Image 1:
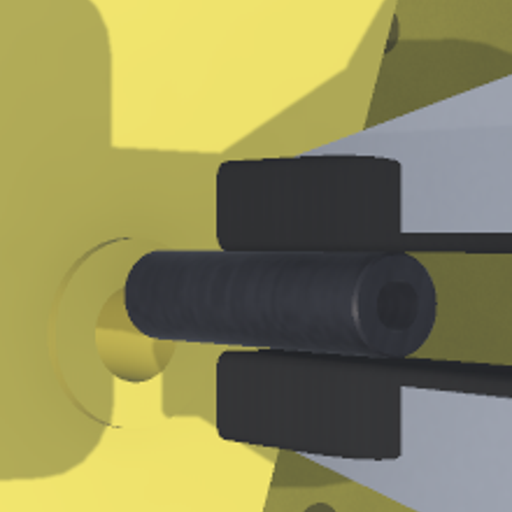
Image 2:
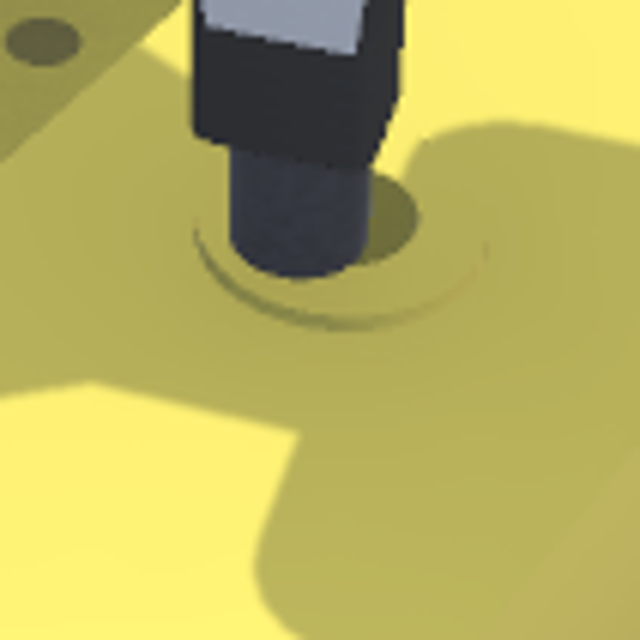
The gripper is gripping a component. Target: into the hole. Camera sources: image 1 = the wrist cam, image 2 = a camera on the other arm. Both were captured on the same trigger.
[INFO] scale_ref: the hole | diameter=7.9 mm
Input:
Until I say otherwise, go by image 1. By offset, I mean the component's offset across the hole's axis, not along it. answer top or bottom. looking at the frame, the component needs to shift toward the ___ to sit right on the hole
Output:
bottom
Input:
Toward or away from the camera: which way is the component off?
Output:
Away from the camera
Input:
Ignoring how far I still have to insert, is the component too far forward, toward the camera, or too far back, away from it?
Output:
It's too far back.
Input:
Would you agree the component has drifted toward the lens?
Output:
No
